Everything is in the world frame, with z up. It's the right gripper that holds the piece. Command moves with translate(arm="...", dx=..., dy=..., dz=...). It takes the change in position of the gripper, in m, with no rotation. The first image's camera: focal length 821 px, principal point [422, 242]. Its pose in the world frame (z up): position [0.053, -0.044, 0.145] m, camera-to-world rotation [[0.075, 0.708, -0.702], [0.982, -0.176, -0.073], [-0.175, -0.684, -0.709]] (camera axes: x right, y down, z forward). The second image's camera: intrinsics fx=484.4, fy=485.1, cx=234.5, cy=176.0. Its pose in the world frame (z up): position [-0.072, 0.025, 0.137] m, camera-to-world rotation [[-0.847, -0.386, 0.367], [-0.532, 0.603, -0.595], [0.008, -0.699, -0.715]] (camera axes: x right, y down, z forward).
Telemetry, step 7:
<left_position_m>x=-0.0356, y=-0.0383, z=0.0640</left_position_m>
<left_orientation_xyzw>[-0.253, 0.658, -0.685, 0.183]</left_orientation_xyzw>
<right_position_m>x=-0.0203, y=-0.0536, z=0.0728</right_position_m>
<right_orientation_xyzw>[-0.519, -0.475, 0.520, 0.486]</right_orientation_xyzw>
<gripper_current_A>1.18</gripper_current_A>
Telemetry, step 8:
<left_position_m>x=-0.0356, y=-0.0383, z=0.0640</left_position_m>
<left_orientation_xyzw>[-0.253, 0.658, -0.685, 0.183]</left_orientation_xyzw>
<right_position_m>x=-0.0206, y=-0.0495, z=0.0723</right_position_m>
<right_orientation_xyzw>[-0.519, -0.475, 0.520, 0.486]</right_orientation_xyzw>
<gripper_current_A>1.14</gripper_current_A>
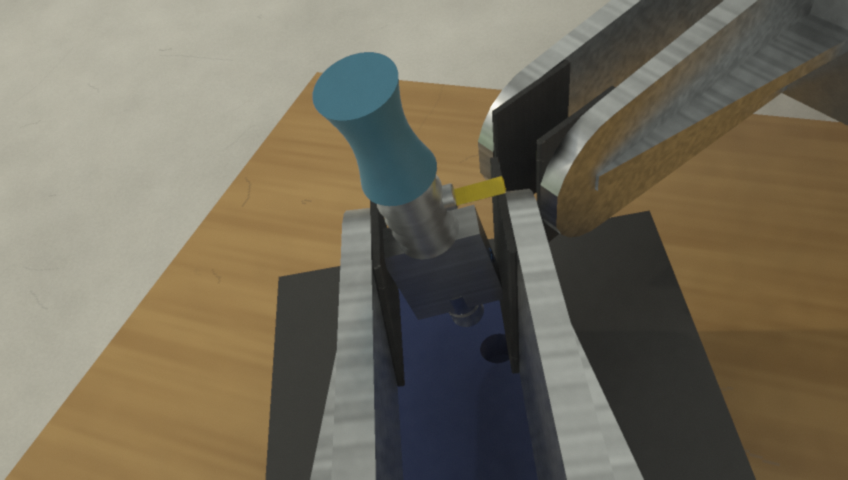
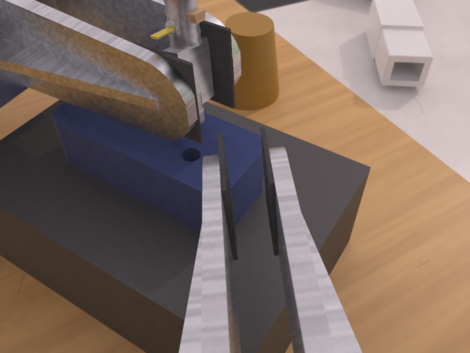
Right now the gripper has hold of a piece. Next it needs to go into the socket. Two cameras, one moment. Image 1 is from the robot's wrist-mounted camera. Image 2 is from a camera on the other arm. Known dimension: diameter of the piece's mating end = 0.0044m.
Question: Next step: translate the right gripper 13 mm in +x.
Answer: translate(arm="right", dx=0.0130, dy=0.0000, dz=0.0000)
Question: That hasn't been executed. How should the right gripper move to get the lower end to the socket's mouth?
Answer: translate(arm="right", dx=-0.0001, dy=0.0030, dz=-0.0085)
